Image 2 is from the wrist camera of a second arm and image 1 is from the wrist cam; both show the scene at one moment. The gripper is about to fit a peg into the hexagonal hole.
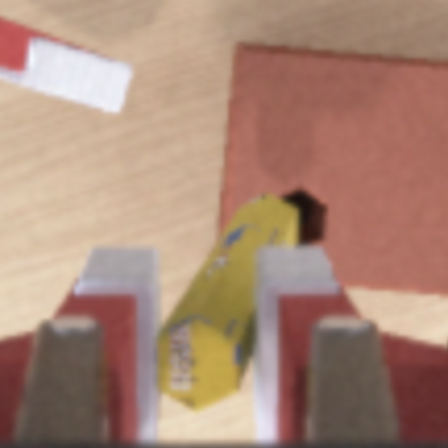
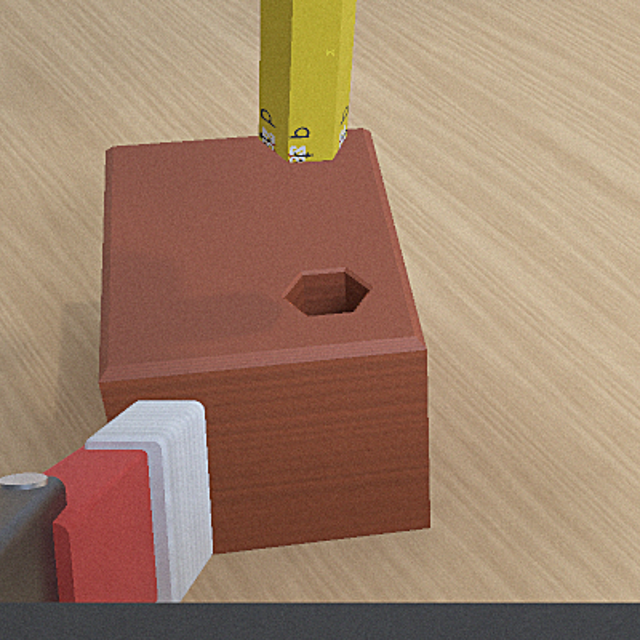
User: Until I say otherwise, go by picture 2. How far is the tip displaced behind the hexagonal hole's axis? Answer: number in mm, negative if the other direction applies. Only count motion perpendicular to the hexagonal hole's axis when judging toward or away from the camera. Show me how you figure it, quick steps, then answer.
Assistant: Tip at (303,140), hexagonal hole at (326,291)
Gap along the axis ≈ 30.4 mm
Pushed straight in, it lands at (318,322)
Its miss has a component of 30.4 px toward the viewer
Scale that way ≈ 3.76 px/mm
Offset = 30.4 / 3.76 = 8.1 mm
Final answer: -8.1
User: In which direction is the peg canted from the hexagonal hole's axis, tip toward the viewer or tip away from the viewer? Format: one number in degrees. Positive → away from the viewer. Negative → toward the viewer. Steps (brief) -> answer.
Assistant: Tip at (303,140)
10 mm back along its center line: (305,77)
If it were straight, that would be at (297,71)
The difference has a component of 4.8 px toward the viewer
At about 3.45 px/mm, that's 4.8 / 3.45 = 1.4 mm
Its back end leans asin(1.4 / 10) = 8° that way, so its tip points away from the viewer
Final answer: +8
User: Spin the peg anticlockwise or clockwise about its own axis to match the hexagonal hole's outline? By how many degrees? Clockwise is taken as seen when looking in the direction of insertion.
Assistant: 5 degrees clockwise
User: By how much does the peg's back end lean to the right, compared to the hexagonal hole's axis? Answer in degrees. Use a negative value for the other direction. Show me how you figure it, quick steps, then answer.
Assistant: Tip at (303,140)
10 mm back along its center line: (305,77)
If it were straight, that would be at (297,71)
The difference has a component of 8.0 px to the right
At about 7.67 px/mm, that's 8.0 / 7.67 = 1.0 mm
Its back end leans asin(1.0 / 10) = 6° that way, so its tip points to the left
Final answer: +6
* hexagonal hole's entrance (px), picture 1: (298,220)
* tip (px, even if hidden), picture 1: (268,224)
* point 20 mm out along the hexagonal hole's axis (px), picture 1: (306,232)
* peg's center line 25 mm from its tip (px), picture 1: (252,254)
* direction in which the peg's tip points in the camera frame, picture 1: [0.15, -0.27, 0.95]
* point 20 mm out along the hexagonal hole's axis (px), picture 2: (318,177)
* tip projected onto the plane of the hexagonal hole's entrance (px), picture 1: (260,206)
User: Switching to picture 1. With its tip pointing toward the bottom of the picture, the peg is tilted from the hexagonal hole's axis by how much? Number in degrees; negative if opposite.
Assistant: -5
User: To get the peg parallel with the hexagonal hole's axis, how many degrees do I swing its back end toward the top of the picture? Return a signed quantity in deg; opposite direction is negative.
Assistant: +5
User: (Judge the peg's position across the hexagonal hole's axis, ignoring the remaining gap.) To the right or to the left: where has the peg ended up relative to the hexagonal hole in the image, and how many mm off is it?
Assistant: To the left, 7.8 mm
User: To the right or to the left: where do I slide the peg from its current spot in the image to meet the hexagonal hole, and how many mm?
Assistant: To the right, 7.8 mm
